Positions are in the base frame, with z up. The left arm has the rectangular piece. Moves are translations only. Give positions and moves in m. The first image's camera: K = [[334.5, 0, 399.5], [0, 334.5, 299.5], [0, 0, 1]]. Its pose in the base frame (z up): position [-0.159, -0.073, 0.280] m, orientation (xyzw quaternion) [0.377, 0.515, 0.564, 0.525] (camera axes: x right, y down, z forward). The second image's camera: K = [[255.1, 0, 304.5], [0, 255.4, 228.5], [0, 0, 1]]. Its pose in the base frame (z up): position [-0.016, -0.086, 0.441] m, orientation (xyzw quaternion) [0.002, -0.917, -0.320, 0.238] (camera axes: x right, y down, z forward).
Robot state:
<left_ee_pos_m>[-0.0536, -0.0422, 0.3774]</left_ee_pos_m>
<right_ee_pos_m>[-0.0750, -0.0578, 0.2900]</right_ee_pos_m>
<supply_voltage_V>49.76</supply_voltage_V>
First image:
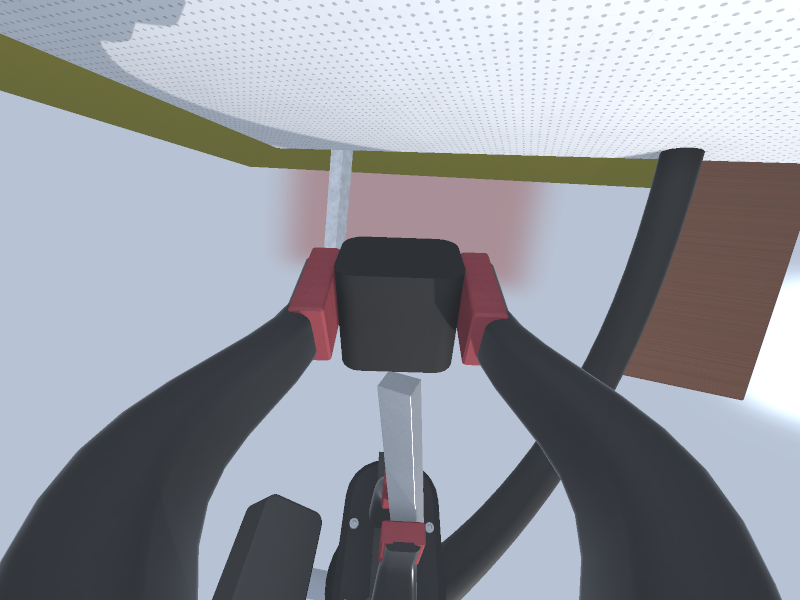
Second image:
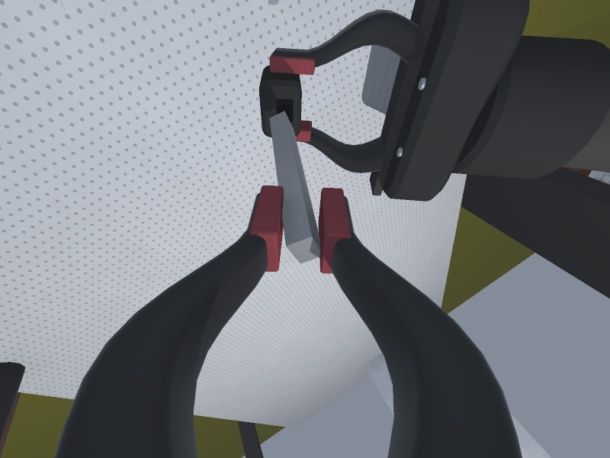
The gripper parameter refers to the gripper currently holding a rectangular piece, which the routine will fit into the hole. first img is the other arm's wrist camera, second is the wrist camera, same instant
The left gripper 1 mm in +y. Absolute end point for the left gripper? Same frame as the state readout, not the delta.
[-0.0536, -0.0412, 0.3774]

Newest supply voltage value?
49.76 V

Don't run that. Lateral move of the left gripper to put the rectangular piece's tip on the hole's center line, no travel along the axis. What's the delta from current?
[-0.0010, -0.0017, 0.0006]
